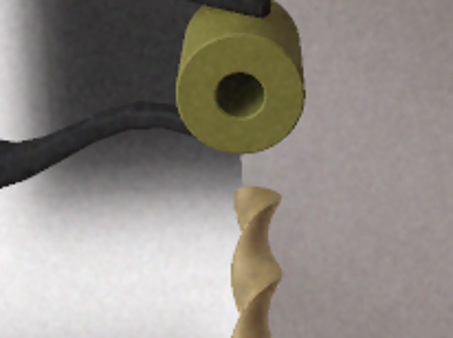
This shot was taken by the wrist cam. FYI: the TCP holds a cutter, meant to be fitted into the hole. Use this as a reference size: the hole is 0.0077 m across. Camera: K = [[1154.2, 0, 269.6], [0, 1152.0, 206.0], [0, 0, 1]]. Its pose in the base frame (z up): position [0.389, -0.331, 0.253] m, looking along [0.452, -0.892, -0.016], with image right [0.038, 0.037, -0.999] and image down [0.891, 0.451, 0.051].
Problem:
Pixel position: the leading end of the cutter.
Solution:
(258, 195)

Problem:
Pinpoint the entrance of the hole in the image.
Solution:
(240, 96)

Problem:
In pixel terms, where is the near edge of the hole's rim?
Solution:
(240, 73)

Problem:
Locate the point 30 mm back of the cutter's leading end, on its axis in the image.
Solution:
(256, 326)

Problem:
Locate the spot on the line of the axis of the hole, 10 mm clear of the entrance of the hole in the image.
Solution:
(239, 119)

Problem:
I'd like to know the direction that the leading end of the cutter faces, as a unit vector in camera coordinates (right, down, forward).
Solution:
[0.00, -0.58, 0.82]

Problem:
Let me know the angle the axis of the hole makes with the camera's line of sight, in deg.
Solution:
21.4°

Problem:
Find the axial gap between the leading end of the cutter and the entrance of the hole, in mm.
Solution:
16.7 mm

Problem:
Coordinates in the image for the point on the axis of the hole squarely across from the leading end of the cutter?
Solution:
(239, 137)

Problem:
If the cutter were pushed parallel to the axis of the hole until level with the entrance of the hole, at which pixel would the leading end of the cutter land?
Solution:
(258, 150)

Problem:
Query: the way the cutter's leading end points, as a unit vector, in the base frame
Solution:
[-0.15, -0.99, -0.04]

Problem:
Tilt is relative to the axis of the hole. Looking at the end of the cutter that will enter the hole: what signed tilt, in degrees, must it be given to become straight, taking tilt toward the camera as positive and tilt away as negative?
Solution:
-8.5°

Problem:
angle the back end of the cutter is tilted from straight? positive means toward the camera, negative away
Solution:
-8.5°

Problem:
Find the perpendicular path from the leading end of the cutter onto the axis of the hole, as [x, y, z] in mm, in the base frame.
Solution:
[-9.7, -0.1, 2.4]

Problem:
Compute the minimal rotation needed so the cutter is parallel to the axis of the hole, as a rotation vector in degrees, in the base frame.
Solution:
[-1, 0, 8]

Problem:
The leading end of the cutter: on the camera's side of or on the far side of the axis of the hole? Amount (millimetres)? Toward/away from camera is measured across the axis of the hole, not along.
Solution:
far side, 9.6 mm

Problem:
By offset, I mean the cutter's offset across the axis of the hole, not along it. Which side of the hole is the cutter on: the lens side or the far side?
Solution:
the far side

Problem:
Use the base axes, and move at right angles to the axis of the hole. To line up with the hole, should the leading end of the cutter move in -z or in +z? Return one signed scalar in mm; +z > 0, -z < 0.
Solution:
+2.4
